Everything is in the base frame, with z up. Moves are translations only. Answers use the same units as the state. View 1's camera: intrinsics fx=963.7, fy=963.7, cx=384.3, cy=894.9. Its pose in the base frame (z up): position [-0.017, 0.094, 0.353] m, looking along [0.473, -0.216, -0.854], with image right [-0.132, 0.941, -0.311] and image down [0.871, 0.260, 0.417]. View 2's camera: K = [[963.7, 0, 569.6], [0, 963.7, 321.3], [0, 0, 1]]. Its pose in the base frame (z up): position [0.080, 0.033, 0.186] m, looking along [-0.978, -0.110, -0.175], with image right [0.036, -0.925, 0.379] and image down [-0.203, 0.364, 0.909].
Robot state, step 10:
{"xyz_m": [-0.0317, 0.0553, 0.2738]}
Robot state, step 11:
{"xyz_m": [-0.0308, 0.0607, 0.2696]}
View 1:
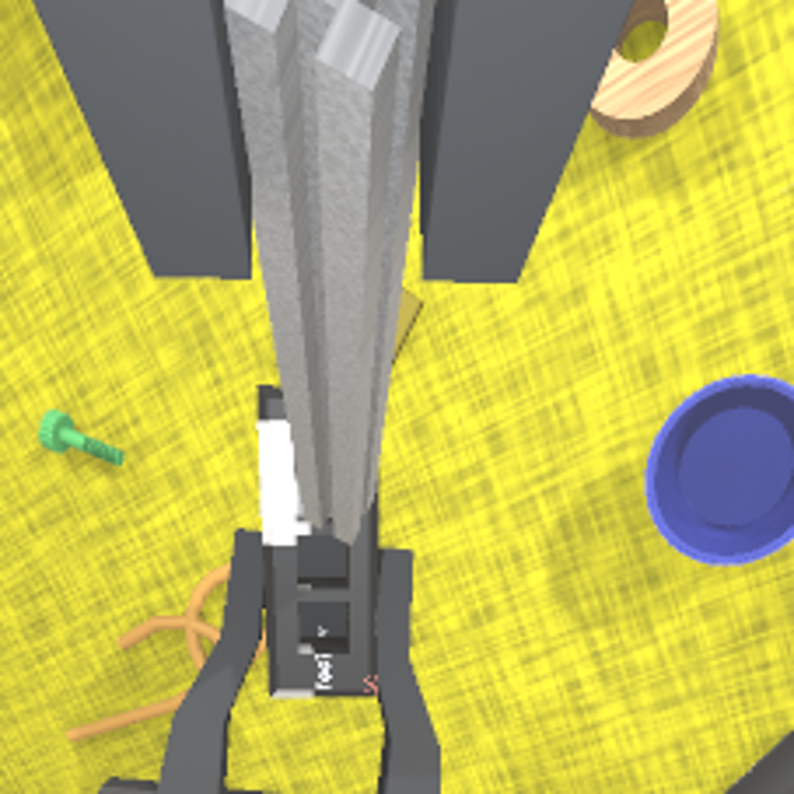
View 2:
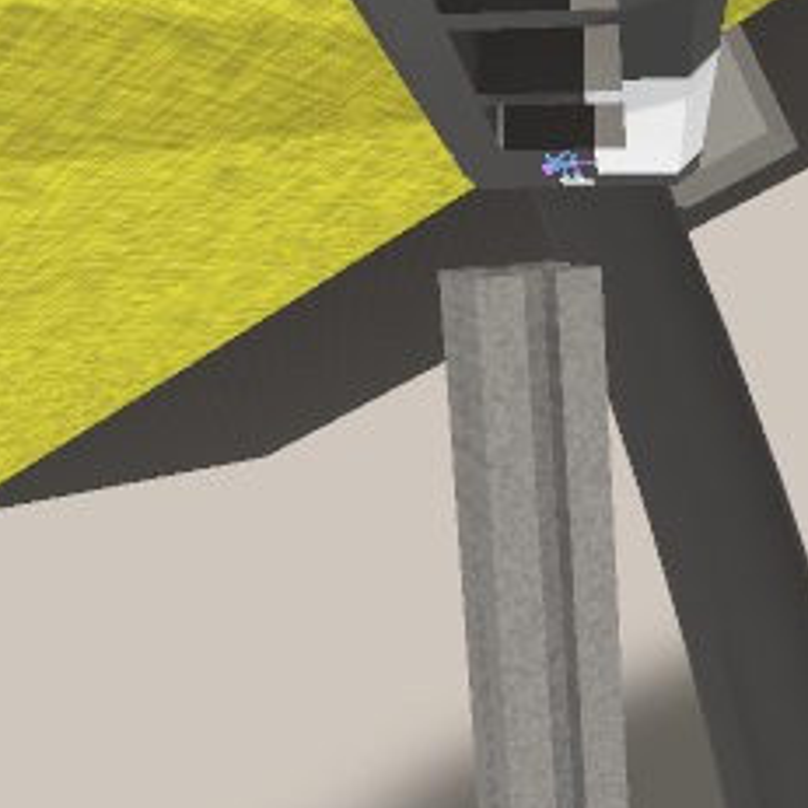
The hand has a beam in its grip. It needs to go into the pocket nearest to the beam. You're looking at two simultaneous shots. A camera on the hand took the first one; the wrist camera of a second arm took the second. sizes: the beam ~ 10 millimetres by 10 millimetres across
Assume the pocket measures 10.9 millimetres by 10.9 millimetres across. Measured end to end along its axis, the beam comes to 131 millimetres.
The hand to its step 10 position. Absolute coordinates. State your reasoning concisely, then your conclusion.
Now at [-0.0308, 0.0607, 0.2696]
Move by [-0.0009, -0.0054, 0.0042]
x: -0.0308 - 0.0009 = -0.0317
y: 0.0607 - 0.0054 = 0.0553
z: 0.2696 + 0.0042 = 0.2738
=> [-0.0317, 0.0553, 0.2738]
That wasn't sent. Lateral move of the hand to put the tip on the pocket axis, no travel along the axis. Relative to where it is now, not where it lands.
[-0.0017, -0.0031, 0.0011]
